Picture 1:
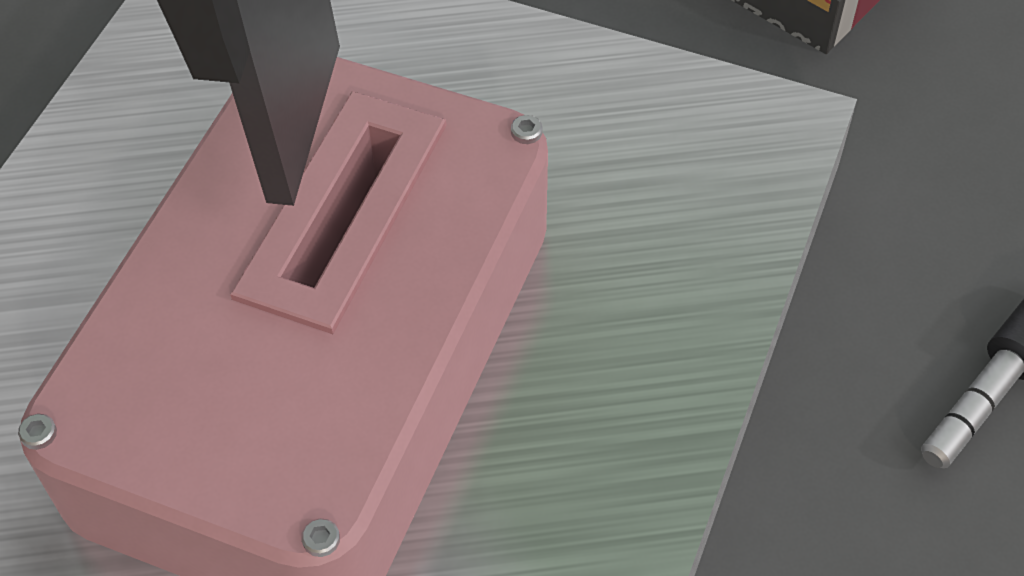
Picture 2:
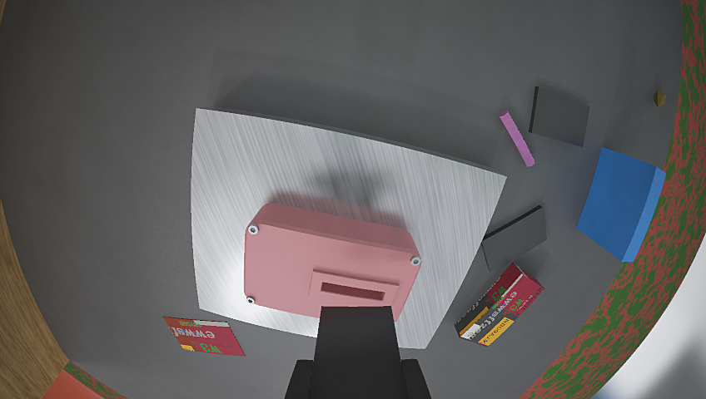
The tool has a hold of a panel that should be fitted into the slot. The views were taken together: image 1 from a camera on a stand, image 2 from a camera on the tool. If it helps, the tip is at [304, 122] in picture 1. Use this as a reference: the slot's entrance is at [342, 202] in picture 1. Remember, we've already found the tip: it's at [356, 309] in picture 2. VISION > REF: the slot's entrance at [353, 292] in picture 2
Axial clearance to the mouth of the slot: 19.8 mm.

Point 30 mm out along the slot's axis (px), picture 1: [323, 91]
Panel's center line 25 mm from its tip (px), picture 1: [278, 20]
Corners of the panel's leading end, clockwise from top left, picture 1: [314, 45], [340, 47], [294, 206], [266, 203]
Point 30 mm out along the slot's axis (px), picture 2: [354, 330]
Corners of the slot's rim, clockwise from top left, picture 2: [322, 282], [385, 292], [382, 300], [320, 290]
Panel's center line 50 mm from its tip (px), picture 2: [357, 393]
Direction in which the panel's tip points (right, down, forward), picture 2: [0.00, -0.32, 0.95]
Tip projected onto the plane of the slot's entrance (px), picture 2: [355, 285]
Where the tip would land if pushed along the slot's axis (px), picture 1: [317, 193]

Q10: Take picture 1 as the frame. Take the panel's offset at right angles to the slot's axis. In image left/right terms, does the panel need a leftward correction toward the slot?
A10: No

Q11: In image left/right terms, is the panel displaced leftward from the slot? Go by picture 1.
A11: Yes

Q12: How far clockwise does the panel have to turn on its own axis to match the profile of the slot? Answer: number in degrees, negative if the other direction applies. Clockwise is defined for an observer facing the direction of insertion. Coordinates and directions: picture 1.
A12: 12.8

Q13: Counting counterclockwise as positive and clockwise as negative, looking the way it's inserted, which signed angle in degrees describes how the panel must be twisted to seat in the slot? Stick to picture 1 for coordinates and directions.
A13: -12.8°

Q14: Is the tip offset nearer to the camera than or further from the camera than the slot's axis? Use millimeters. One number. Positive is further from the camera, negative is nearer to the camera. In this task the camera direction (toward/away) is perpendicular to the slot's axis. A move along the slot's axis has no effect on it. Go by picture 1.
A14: 2.8

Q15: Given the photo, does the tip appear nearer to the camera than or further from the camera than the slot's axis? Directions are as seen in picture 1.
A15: Further

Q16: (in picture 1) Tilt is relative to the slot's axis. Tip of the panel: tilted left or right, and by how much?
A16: Right by 2.3°
